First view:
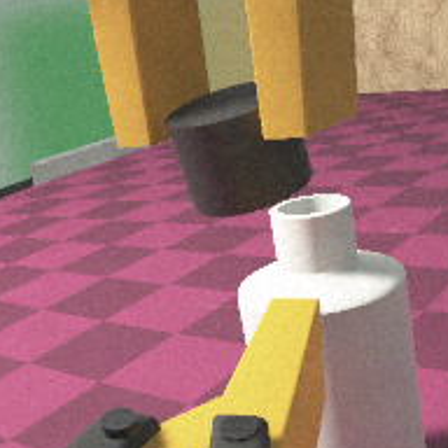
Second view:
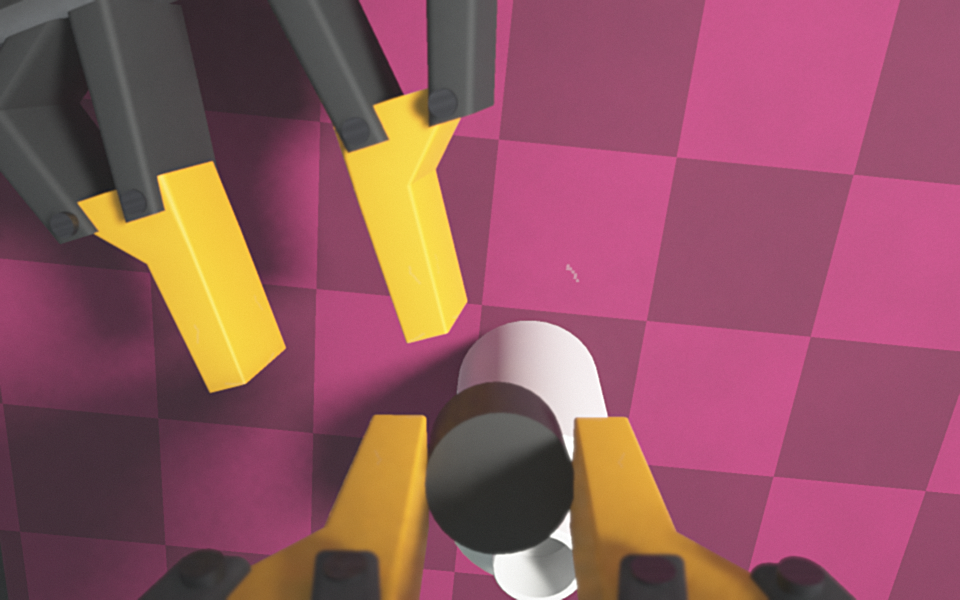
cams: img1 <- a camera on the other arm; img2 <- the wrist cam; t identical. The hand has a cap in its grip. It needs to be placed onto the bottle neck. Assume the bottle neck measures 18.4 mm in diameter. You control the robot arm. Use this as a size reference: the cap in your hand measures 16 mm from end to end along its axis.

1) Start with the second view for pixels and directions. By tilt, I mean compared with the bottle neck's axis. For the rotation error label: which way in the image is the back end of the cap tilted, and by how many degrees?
Right, 3°
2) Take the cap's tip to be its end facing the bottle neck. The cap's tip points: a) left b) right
a
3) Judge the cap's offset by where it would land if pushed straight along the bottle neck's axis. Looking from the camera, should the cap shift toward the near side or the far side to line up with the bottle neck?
Far side
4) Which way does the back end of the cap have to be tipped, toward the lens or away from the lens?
Away from the lens
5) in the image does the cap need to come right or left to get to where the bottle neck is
right
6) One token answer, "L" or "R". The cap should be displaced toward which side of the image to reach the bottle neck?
R
